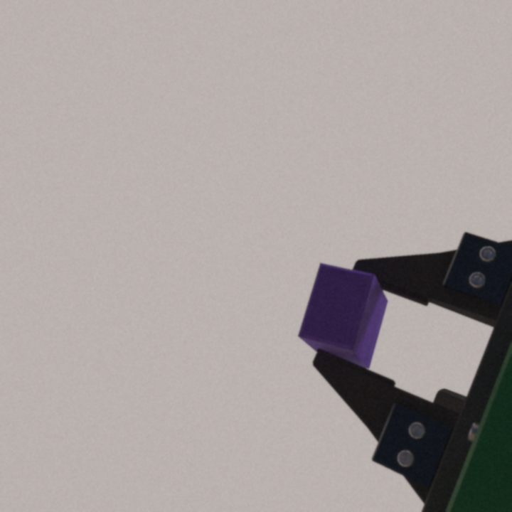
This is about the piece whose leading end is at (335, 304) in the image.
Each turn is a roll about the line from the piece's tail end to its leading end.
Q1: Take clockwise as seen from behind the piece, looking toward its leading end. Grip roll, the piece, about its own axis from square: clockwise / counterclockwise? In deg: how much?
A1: Clockwise, 8°
